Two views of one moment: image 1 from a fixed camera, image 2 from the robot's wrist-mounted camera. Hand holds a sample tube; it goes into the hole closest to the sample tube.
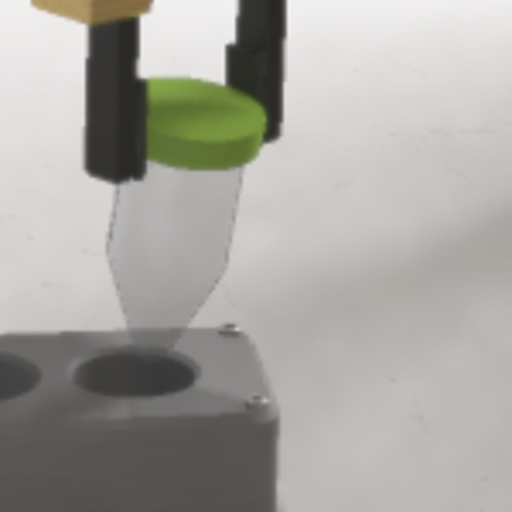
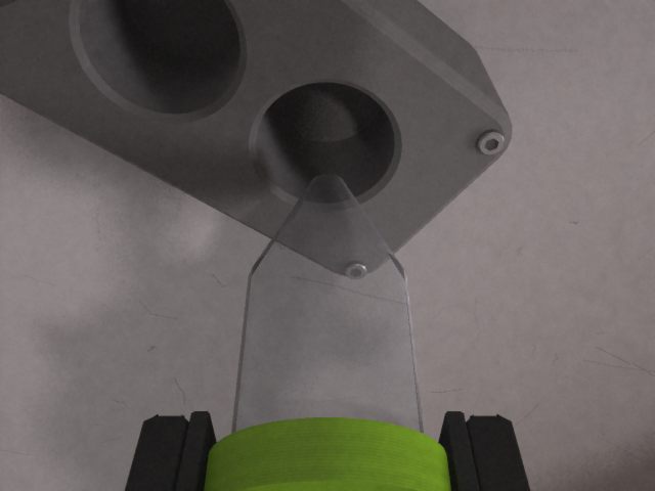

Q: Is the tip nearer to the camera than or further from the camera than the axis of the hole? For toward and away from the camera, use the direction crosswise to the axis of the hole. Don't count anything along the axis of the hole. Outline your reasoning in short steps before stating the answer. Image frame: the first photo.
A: The first photo: tip at (150, 354), hole at (134, 371)
The second photo: tip at (327, 185), hole at (325, 150)
Let g be the gap along the axis, d the offset away from the first photo's camera, and s the offset to the right in the first photo
s ≈ 3.3 mm
In the first photo it looks 3.6 mm out along the axis: 0.92 g + 0.38 d = 3.6
In the second photo it looks 6.5 mm out along the axis: 0.52 g - 0.63 d + 0.58 s = 6.5
Solving: g = 5.2 mm, d = -3.0 mm
Answer: nearer

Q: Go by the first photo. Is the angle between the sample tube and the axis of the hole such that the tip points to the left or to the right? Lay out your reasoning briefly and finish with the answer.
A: Tip at (150, 354)
50 mm back along its center line: (186, 142)
If it were straight, that would be at (157, 128)
The difference has a component of 28.9 px to the right
At about 4.82 px/mm, that's 28.9 / 4.82 = 6.0 mm
Its tail end leans asin(6.0 / 50) = 7° that way, so its tip points to the left
Answer: left

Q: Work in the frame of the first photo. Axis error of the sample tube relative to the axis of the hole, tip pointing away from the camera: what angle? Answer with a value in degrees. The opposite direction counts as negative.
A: 7

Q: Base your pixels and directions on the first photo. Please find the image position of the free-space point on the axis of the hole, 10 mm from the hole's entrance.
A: (135, 327)

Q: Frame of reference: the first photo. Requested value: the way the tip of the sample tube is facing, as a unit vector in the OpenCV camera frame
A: [-0.18, 0.94, 0.31]

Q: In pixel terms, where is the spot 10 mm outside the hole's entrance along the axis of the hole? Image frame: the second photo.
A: (325, 180)

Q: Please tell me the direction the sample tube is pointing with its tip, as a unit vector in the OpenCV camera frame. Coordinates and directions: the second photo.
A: [0.00, -0.78, 0.63]

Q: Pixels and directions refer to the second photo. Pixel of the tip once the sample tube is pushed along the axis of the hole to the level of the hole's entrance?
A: (327, 170)

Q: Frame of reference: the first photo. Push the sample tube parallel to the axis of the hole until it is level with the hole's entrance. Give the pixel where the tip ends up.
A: (149, 376)

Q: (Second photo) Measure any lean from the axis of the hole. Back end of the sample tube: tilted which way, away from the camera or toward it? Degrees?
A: Away from the camera, 10°

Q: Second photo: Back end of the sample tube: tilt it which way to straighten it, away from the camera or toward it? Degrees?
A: Toward the camera, 10°
